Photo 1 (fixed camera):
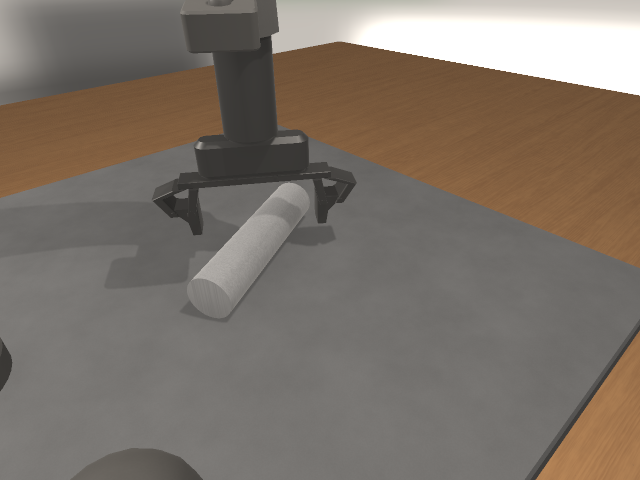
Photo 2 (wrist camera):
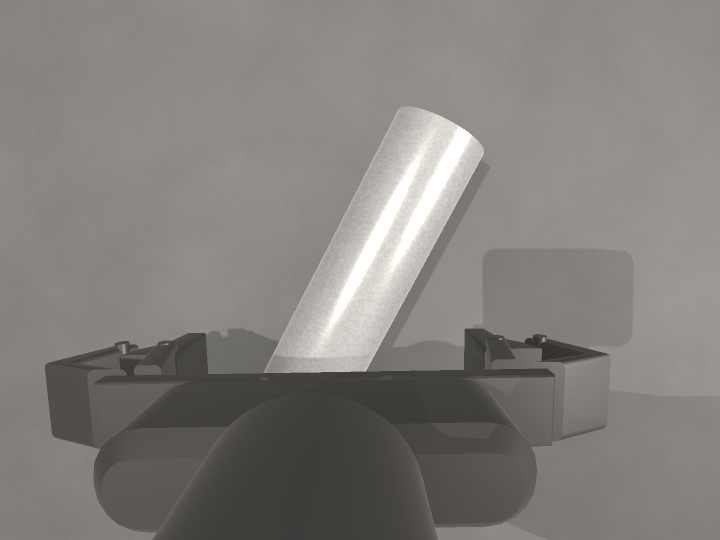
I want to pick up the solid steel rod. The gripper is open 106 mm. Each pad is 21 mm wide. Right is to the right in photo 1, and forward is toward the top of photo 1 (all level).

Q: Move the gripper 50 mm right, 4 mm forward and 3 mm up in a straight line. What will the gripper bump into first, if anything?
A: The solid steel rod
